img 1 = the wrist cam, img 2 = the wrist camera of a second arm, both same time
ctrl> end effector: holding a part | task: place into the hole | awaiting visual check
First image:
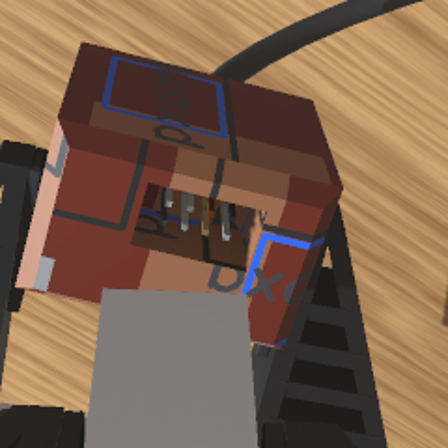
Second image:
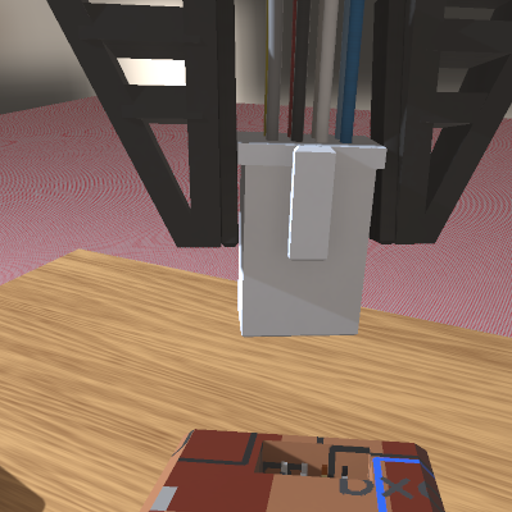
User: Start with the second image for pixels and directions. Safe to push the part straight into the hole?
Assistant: No. Swing the part's rear end 11° farther from the camera, pivoting on its tip. Roll it 13° clockwise, as seen from its rear end. Shift the part 2.9 mm right and 0.9 mm closer to the camera. Then push it straight in.
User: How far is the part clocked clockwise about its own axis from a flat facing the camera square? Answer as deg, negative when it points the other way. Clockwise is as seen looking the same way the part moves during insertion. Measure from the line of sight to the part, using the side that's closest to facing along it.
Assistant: -10
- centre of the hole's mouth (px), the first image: [198, 228]
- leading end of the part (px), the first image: [173, 317]
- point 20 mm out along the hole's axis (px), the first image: [202, 354]
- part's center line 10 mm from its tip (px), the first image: [171, 416]
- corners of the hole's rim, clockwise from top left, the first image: [148, 182], [267, 211], [246, 272], [129, 244]
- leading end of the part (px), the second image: [295, 322]
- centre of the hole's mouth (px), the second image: [314, 459]
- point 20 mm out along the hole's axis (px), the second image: [321, 299]
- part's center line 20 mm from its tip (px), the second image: [306, 148]
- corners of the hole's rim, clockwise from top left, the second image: [262, 440], [369, 446], [373, 480], [253, 472]
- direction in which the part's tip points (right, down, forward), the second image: [-0.06, 0.91, 0.40]
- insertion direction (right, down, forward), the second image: [-0.03, 0.97, 0.22]
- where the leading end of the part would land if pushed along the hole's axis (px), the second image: [291, 454]
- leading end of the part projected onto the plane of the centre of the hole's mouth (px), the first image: [174, 216]
